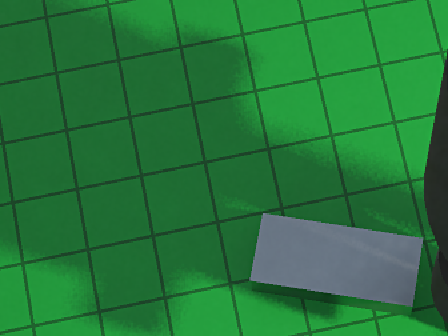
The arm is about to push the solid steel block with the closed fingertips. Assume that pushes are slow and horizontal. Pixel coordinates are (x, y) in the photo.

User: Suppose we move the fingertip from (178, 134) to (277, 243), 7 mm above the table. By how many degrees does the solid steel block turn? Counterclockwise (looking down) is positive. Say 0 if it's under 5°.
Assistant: 8
